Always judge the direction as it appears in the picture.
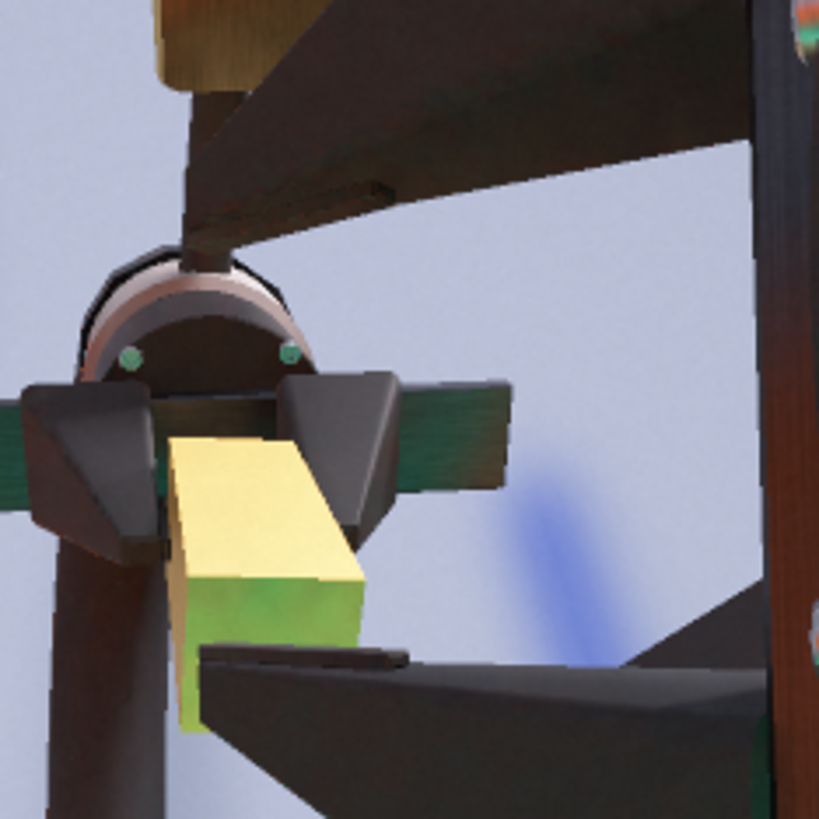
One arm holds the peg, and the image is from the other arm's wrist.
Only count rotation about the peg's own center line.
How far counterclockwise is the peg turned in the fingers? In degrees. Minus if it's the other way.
-5
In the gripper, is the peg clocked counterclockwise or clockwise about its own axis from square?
Clockwise
